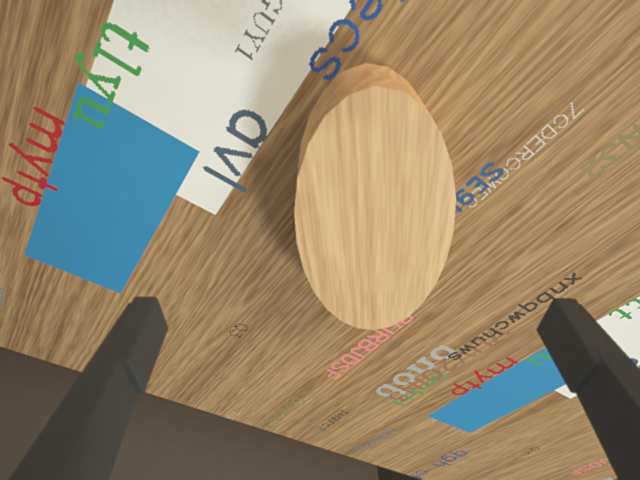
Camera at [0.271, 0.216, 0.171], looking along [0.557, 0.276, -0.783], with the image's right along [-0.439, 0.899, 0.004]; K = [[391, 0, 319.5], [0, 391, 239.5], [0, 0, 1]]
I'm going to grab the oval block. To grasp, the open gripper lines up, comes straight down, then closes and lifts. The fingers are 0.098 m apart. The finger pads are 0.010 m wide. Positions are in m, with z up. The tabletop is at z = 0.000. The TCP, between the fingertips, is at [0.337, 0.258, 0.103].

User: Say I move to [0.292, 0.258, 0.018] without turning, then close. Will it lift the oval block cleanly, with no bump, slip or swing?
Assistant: No.
